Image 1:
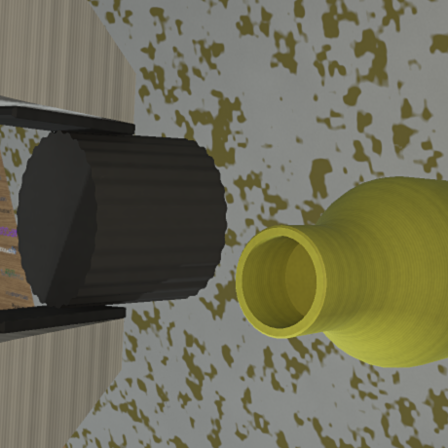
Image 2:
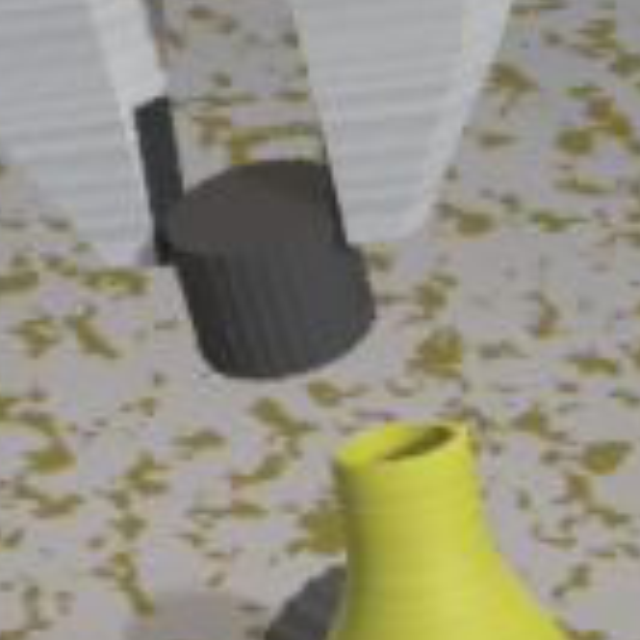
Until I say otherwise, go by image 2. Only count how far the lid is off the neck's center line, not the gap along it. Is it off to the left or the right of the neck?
left

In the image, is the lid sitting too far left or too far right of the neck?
Left

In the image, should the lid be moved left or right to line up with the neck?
Right

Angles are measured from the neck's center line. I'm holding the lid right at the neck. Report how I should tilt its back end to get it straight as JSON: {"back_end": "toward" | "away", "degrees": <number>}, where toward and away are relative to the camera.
{"back_end": "away", "degrees": 15}

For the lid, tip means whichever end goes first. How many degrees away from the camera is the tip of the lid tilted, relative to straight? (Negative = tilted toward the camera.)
15°

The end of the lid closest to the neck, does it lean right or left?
It leans right.
